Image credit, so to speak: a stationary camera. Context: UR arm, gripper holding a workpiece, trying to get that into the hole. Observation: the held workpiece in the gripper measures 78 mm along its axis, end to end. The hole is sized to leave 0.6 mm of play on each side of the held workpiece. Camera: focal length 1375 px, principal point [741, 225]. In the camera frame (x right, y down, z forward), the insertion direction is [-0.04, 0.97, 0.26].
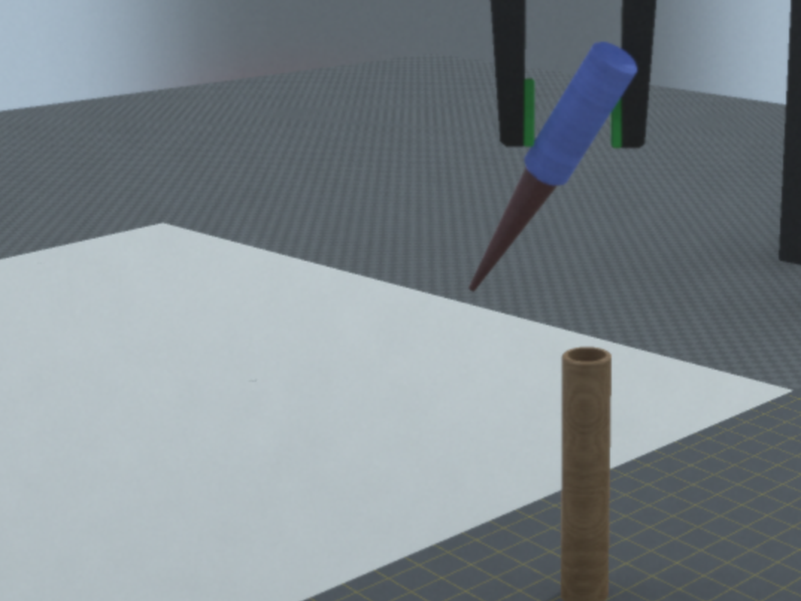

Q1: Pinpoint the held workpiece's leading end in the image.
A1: [471, 289]
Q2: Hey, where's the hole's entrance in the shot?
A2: [586, 354]
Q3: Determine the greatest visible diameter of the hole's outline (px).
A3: 39 px
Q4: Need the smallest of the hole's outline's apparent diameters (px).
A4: 14 px
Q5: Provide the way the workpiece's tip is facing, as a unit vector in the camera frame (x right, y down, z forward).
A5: [-0.53, 0.75, 0.39]
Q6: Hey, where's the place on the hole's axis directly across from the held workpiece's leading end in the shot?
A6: [587, 274]
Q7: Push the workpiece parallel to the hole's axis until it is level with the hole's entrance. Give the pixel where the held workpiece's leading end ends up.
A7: [472, 372]
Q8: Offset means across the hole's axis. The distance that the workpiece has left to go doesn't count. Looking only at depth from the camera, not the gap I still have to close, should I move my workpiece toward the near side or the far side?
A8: Toward the far side.
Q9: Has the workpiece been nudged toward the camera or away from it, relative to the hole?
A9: Toward it
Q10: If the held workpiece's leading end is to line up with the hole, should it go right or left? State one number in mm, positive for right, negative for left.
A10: 31.1
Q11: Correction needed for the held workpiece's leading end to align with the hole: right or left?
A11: right
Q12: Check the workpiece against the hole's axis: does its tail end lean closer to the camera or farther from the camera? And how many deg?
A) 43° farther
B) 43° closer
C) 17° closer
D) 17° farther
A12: C
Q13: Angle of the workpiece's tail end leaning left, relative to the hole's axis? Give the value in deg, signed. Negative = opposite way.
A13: -28
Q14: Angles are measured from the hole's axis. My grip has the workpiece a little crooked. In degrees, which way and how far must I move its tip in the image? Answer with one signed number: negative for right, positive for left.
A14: -28°
